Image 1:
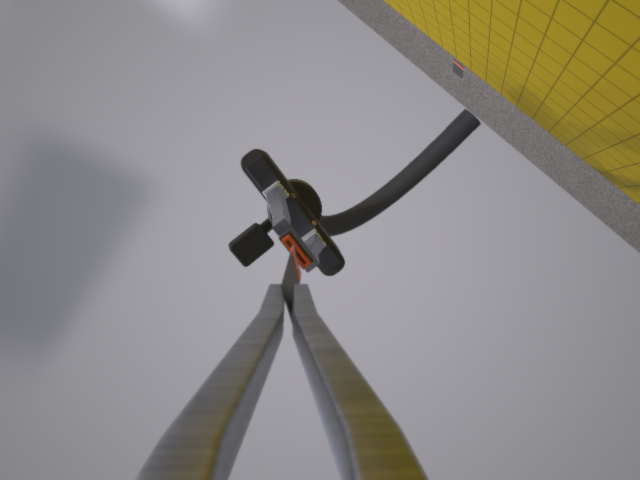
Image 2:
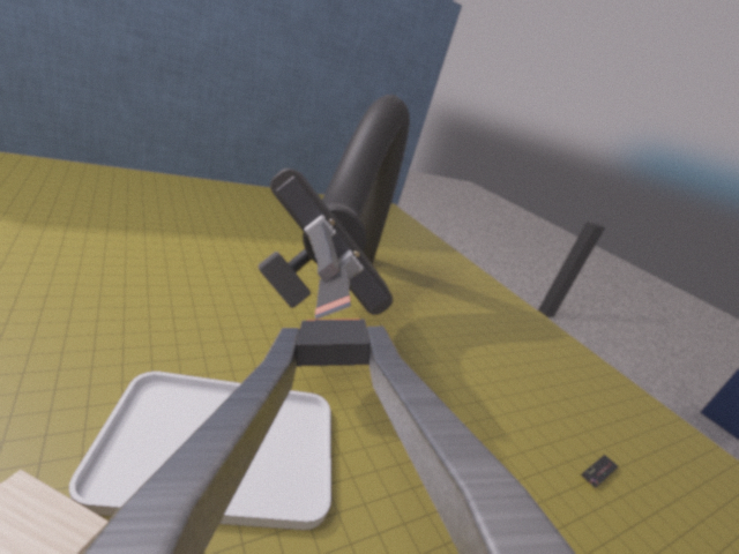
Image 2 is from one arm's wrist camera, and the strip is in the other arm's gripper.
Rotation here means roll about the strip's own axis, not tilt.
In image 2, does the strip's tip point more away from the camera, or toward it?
Toward

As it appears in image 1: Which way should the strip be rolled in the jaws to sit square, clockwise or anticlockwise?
Clockwise

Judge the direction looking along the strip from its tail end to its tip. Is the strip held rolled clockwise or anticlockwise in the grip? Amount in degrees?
15° anticlockwise

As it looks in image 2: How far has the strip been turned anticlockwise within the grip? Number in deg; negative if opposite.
-15
